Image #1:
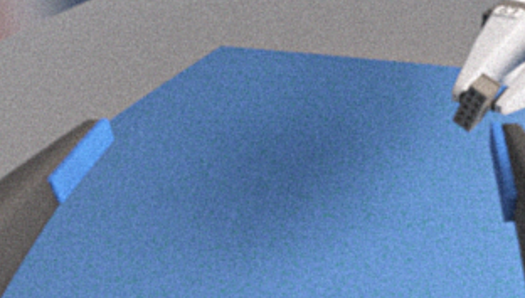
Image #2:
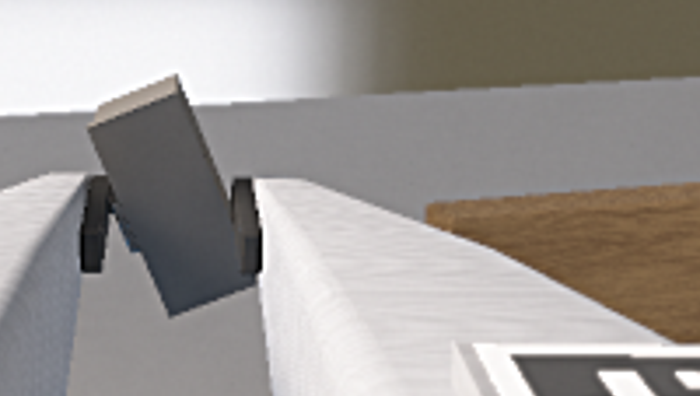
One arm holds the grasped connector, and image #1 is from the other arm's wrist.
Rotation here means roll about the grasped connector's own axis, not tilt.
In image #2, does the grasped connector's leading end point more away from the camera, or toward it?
Away

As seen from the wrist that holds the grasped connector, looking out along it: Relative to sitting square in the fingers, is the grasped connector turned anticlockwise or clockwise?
Anticlockwise

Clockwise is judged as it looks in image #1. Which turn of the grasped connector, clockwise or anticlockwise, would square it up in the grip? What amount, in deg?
23° anticlockwise
